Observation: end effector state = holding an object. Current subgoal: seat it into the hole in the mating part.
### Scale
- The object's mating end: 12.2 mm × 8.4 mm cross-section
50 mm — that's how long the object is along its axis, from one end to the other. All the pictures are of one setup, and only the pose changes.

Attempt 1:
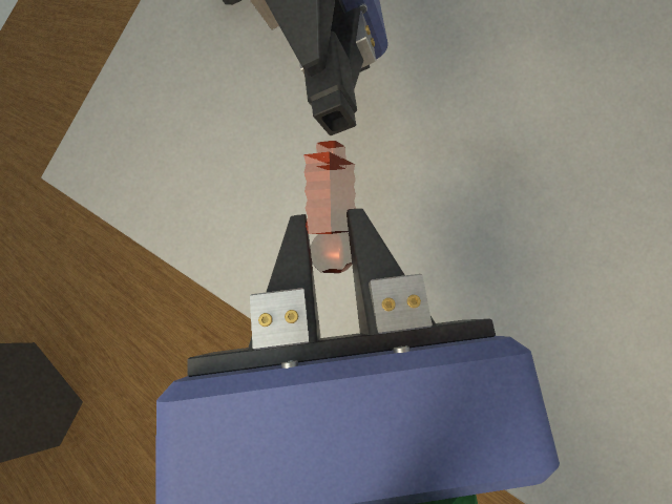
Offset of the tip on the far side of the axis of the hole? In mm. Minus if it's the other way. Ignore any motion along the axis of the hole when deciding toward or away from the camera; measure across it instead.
-10
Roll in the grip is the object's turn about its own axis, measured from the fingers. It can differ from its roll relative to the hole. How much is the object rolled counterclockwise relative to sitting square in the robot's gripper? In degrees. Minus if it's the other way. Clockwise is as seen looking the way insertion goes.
26
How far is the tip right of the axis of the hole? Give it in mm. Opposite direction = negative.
-3
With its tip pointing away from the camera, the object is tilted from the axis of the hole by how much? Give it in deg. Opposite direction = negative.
-19
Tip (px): (331, 144)

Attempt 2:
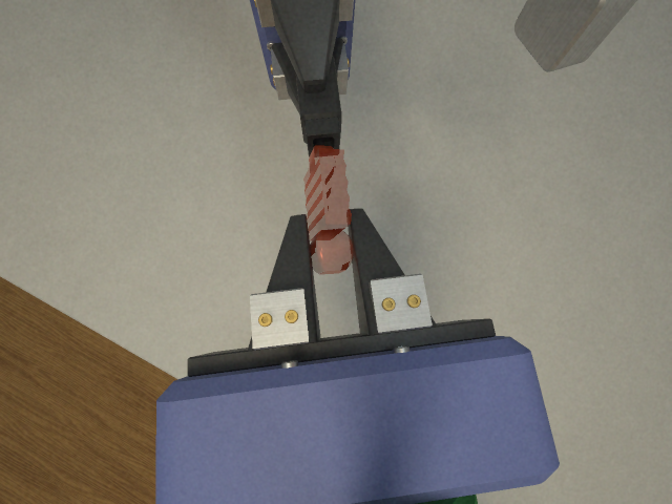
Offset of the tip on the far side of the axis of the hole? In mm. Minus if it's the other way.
0
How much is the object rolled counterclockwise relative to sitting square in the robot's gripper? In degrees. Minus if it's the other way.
-16
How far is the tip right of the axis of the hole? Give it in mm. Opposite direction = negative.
-2
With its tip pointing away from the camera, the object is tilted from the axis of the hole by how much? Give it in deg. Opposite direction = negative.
-2
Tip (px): (320, 152)

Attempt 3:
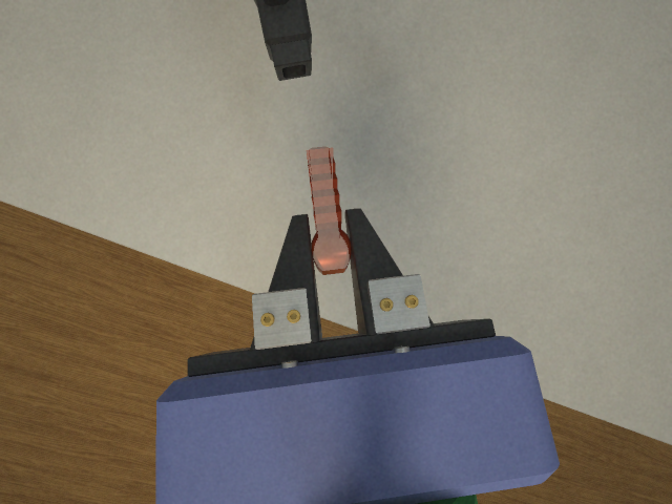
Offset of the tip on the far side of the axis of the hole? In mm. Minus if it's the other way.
4
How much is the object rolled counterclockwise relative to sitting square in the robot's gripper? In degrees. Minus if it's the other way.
0
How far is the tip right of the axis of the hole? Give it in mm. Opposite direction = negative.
4
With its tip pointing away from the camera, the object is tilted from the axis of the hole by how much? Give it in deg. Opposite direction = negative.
28
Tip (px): (319, 154)

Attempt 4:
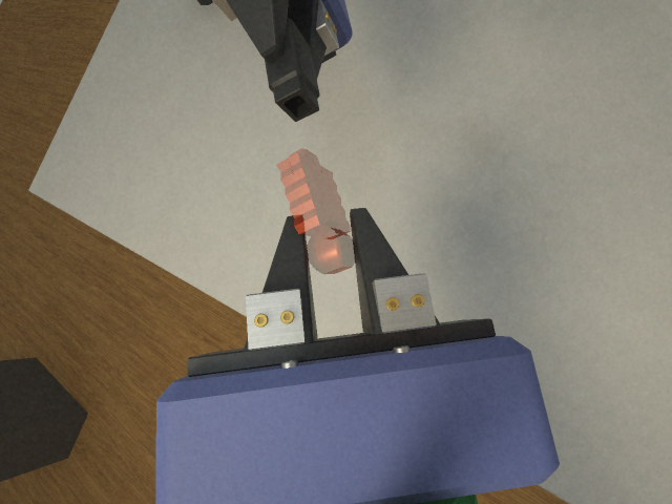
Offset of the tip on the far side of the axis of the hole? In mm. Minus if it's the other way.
-4
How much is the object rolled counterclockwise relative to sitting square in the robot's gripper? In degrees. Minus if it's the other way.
30
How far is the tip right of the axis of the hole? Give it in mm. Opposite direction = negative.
-2
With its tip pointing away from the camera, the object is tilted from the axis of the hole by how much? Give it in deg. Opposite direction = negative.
-1
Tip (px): (302, 156)

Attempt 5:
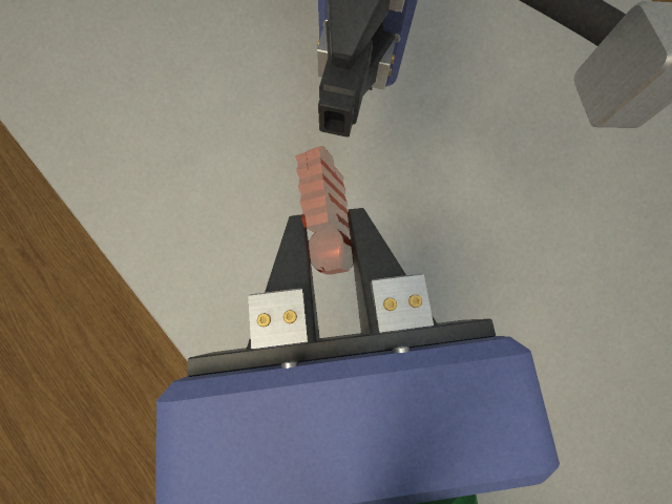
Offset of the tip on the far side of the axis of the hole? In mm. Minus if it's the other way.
4
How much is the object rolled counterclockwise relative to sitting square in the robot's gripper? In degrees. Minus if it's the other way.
22
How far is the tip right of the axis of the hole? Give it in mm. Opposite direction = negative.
-2
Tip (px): (319, 154)

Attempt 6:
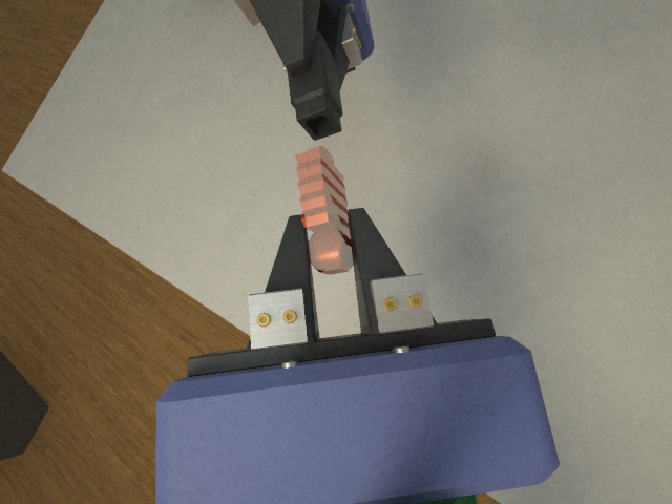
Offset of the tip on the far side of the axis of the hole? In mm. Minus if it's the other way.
4
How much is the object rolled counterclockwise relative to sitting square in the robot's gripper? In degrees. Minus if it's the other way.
22
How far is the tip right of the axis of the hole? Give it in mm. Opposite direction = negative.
-2
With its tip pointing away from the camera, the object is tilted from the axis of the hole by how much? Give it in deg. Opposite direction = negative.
1
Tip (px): (319, 154)

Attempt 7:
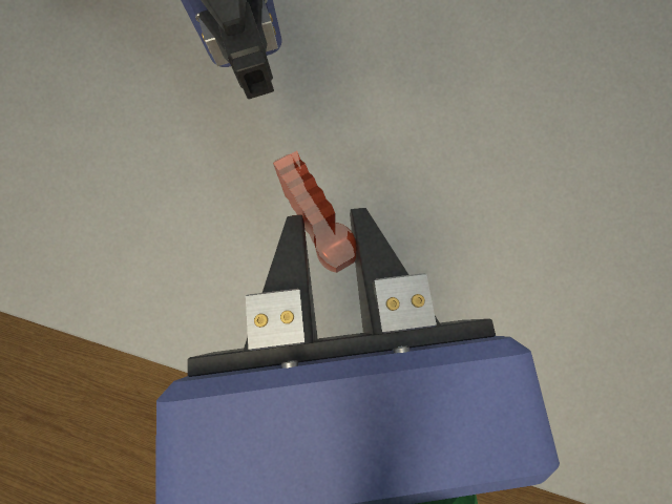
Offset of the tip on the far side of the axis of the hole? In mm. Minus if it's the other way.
-2
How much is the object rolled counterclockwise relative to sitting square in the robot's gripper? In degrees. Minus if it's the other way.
1
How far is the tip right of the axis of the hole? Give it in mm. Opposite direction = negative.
1
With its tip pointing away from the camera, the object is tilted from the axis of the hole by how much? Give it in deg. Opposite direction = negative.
2
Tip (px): (283, 165)

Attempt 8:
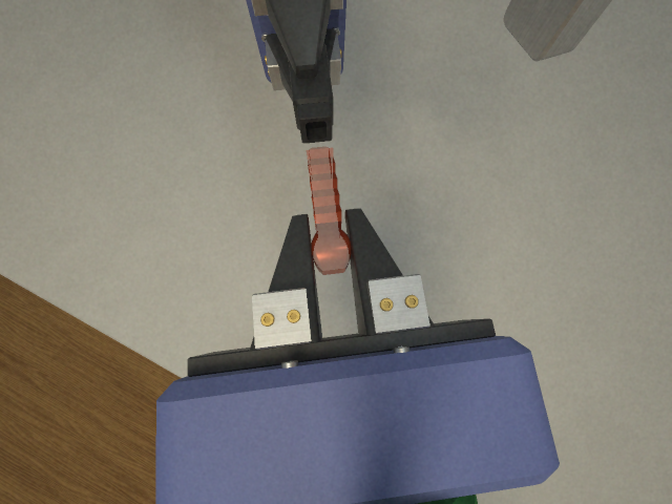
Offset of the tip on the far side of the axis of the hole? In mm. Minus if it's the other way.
0
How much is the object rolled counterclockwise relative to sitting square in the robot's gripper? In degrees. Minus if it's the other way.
0
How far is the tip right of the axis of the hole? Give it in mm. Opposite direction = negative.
0
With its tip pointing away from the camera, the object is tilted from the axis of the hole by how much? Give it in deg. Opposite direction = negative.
0
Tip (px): (319, 154)
